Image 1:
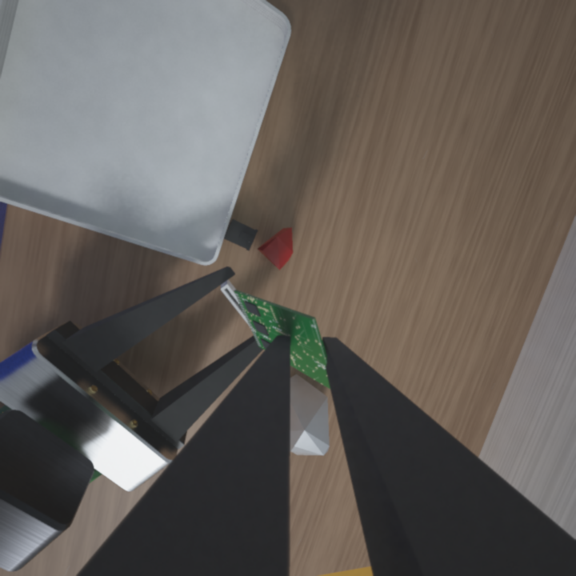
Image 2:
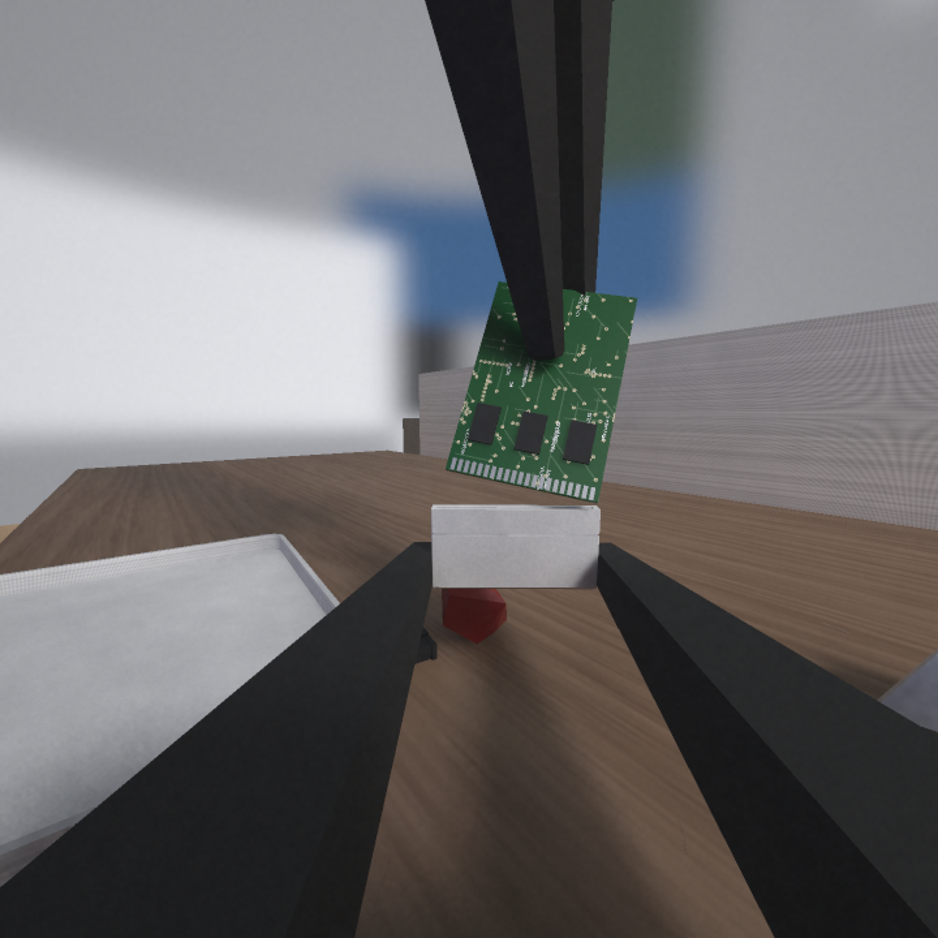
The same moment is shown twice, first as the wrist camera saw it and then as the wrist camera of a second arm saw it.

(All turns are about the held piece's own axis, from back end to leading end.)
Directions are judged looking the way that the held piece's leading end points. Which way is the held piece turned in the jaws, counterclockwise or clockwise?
Counterclockwise

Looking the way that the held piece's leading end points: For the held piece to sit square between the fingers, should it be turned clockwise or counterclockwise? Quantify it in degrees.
25° clockwise

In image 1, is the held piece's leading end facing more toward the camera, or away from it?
Away

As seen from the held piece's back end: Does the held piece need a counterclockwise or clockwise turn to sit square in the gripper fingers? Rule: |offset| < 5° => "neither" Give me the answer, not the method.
Clockwise

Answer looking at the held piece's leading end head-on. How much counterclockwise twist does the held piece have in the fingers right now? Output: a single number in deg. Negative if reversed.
-25
